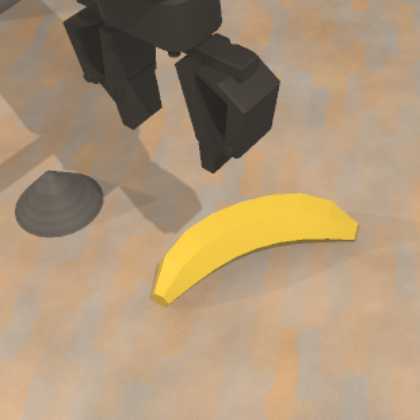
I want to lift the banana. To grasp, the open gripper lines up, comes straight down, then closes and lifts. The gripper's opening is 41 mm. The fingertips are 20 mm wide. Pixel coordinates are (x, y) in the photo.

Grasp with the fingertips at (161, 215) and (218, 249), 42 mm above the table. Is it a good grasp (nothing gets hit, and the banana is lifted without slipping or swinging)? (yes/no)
no
